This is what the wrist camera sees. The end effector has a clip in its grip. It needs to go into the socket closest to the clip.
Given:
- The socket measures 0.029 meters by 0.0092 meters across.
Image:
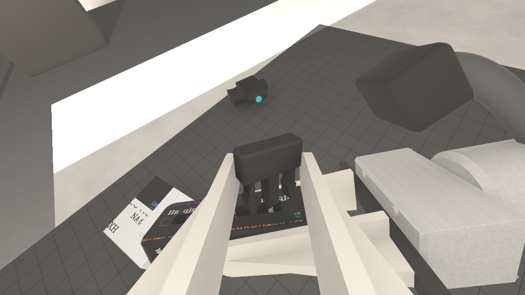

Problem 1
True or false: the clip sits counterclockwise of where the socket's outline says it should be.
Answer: True.

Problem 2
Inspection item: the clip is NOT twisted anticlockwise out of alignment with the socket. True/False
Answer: False

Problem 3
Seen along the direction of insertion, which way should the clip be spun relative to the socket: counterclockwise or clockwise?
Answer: It should be spun clockwise.

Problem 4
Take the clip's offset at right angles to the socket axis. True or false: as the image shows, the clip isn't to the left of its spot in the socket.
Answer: True

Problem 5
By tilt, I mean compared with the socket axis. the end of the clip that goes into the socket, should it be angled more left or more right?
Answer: right

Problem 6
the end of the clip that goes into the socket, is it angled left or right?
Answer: left

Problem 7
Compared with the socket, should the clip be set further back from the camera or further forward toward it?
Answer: Further back

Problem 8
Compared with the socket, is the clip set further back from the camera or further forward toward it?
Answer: Further forward

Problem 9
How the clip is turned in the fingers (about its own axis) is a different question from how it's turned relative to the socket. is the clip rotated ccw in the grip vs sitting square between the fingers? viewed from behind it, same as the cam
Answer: yes

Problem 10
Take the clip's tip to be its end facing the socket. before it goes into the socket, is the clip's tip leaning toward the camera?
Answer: no

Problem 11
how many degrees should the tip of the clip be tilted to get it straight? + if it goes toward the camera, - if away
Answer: +8°
